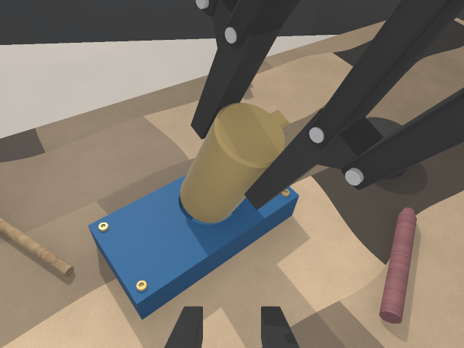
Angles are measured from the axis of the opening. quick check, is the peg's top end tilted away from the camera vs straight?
no
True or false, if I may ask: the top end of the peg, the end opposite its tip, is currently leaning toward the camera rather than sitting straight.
True
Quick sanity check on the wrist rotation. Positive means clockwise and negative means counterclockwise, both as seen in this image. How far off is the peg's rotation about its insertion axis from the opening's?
-4°
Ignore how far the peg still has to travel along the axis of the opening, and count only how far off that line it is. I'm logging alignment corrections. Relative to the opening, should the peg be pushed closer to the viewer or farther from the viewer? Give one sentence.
It should be pushed farther from the viewer.
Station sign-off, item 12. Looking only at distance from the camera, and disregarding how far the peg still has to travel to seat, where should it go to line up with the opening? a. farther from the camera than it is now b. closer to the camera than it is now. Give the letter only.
a
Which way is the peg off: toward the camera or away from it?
Toward the camera, 1 mm.
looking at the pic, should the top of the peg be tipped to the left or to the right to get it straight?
left
